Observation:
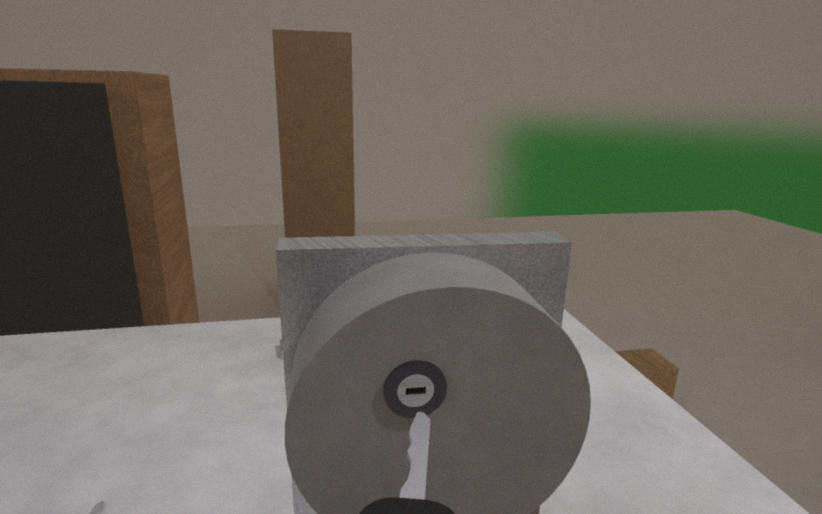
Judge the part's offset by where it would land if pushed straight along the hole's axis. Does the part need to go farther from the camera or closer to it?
Closer to the camera, by 0.8 mm.

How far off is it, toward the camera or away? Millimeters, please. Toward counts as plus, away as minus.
-0.8 mm

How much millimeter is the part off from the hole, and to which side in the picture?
0.7 mm to the left

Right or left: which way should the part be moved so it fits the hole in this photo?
right

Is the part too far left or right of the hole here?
left

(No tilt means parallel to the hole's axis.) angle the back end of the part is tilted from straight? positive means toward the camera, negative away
-2°

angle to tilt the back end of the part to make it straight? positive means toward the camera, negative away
+2°

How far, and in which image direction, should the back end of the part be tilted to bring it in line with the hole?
14° to the right

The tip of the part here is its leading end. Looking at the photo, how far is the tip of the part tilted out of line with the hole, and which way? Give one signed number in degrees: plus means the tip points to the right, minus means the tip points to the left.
14°

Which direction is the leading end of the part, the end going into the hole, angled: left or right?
right
